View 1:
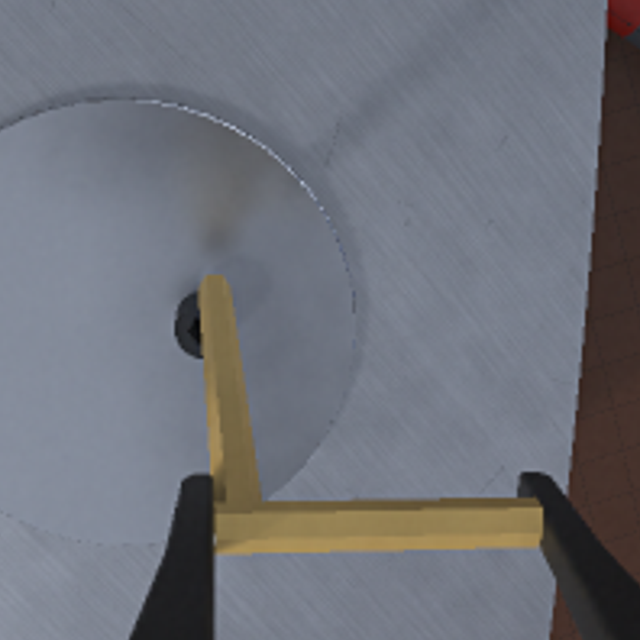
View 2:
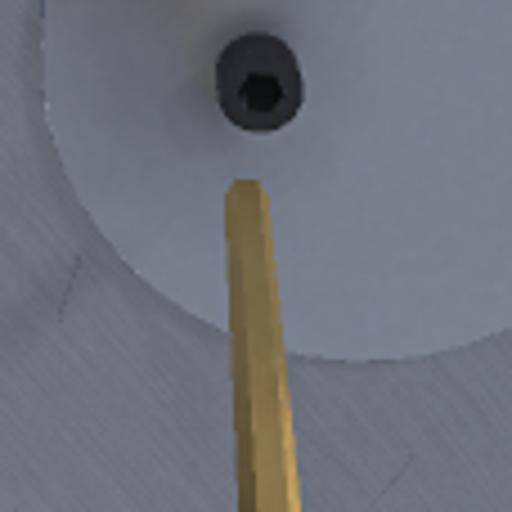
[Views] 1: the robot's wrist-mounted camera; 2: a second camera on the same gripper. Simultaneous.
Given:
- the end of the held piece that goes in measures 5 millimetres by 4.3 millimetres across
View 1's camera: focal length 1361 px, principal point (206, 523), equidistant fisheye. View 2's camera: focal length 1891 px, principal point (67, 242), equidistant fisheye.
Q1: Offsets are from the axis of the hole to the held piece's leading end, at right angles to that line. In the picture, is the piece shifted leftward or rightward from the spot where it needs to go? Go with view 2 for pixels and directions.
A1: It's shifted leftward.
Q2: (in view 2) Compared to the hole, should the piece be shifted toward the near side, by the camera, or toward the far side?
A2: Toward the near side, 9.0 mm.
